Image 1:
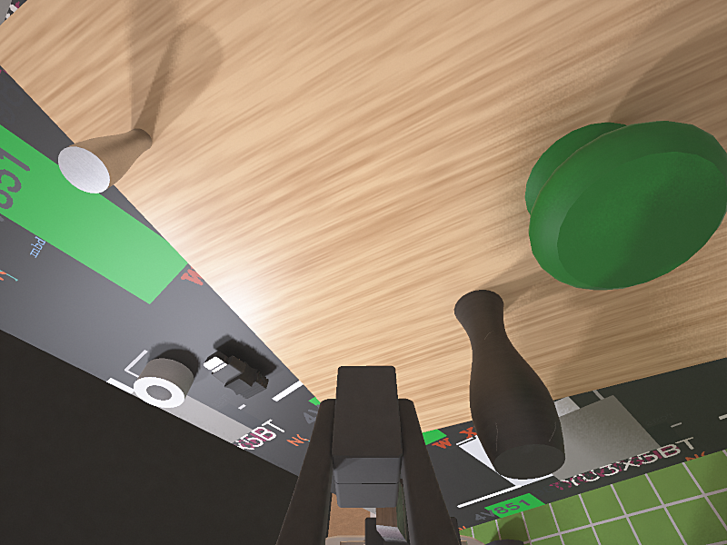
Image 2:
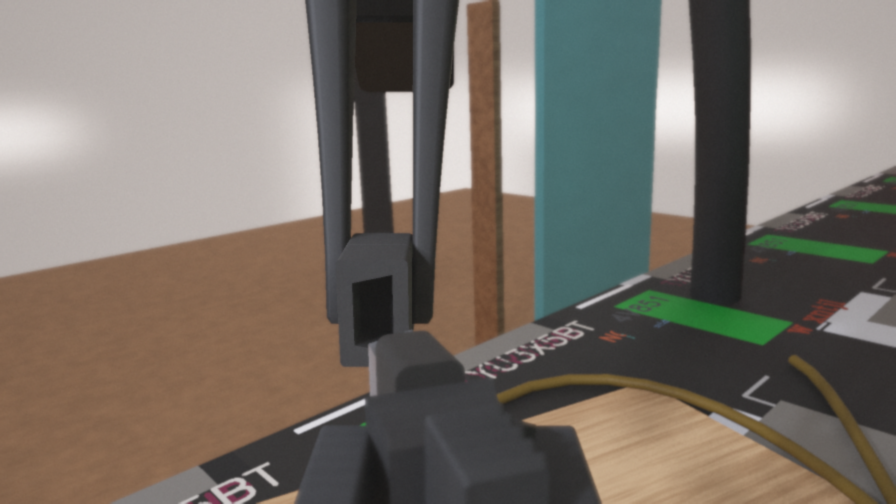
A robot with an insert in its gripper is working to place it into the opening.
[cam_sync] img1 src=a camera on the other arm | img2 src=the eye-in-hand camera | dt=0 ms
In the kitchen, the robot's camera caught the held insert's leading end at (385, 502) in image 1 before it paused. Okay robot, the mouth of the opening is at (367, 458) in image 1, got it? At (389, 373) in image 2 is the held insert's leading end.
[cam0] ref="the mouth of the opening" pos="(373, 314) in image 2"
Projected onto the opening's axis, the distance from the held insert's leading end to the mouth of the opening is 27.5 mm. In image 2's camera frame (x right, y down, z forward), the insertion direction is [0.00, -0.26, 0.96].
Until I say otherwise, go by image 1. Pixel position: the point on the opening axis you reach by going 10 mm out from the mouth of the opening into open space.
(367, 476)
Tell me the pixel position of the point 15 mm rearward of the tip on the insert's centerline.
(398, 521)
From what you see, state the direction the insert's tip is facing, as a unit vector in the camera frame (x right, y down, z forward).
[-0.32, -0.77, -0.55]
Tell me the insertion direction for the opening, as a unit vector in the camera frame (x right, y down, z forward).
[-0.01, -0.81, -0.58]
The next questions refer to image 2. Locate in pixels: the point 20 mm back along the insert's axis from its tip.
(422, 432)
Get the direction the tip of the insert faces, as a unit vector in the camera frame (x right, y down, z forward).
[-0.32, -0.24, 0.92]
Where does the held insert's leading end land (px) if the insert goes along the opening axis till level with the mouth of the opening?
(400, 315)
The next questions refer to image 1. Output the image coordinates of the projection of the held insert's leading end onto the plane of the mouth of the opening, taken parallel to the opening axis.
(388, 457)
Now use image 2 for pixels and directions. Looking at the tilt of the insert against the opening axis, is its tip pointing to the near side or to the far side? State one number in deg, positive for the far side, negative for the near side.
5
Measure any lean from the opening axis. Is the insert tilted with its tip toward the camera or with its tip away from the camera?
It's tilted 5° with its tip away from the camera.
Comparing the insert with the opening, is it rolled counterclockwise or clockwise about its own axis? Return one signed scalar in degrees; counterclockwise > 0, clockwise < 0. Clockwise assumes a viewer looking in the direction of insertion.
0
